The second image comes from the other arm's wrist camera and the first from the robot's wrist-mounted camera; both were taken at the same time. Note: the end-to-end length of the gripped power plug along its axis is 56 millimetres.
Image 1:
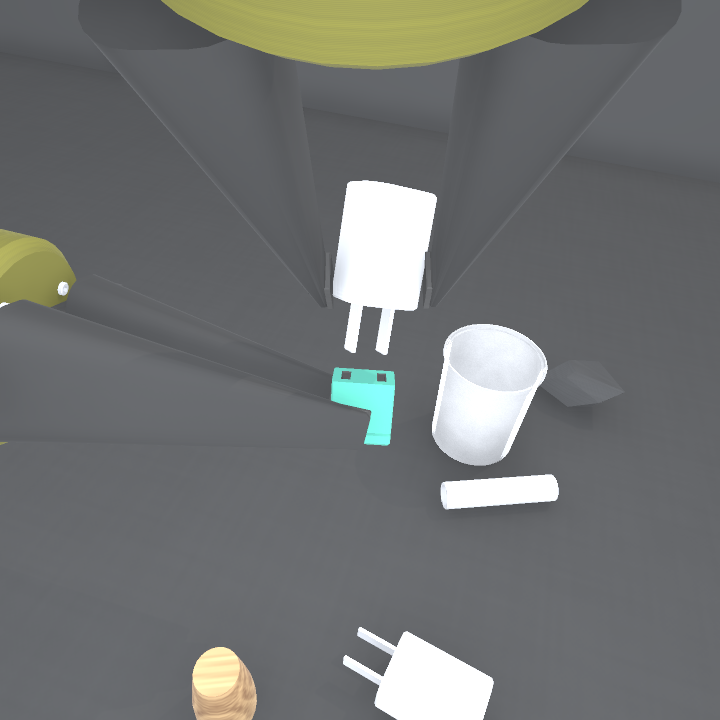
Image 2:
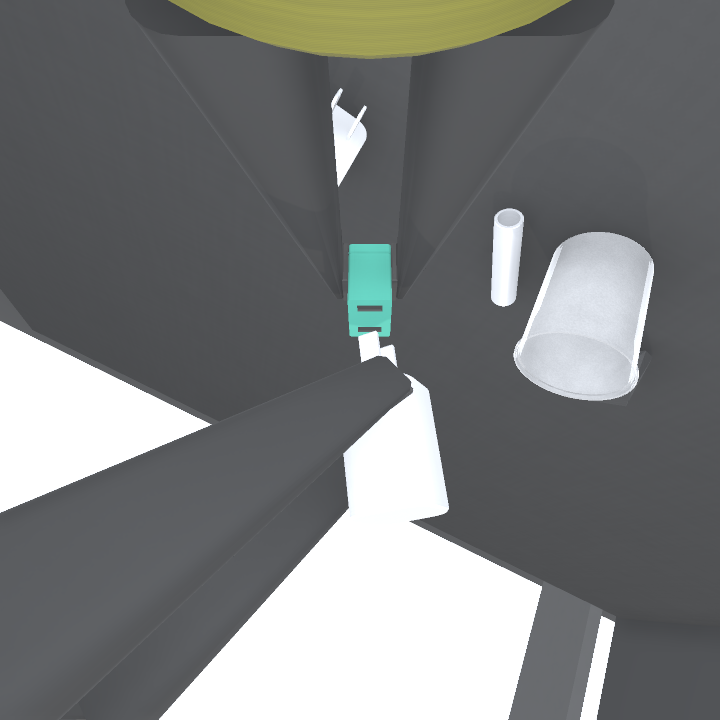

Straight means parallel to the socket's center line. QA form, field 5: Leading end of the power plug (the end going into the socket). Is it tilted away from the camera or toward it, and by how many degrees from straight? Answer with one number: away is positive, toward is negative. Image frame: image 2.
-5.3°

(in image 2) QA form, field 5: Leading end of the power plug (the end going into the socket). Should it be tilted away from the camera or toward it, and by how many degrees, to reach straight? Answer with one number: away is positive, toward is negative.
5.3°

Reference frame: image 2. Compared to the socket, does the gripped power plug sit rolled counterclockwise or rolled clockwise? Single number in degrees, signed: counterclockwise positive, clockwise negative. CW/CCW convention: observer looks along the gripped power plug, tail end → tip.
26.6

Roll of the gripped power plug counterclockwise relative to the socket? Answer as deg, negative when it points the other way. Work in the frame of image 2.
26.6

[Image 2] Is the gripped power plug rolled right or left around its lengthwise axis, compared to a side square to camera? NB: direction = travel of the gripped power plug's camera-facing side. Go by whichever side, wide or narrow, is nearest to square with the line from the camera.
Left

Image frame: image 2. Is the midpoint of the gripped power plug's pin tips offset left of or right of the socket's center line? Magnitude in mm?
2.2 mm right

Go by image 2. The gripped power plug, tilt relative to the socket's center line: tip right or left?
Left

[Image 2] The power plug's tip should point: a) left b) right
b

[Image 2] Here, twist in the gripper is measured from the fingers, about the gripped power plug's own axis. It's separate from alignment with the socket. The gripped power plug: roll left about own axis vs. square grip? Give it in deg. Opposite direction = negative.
27.7
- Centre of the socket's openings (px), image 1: [363, 376]
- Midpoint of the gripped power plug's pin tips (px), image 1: [365, 352]
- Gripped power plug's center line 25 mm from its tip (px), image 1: [376, 282]
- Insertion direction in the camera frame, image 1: [-0.07, 0.94, 0.34]
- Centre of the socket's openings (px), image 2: [369, 319]
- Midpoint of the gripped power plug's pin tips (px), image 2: [376, 340]
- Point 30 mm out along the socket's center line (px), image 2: [369, 400]
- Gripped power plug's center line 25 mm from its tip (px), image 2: [386, 412]
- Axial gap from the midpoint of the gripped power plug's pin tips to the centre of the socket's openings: 8.4 mm
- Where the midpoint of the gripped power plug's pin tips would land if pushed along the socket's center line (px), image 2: [376, 319]
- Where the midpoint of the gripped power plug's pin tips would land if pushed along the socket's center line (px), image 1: [364, 374]
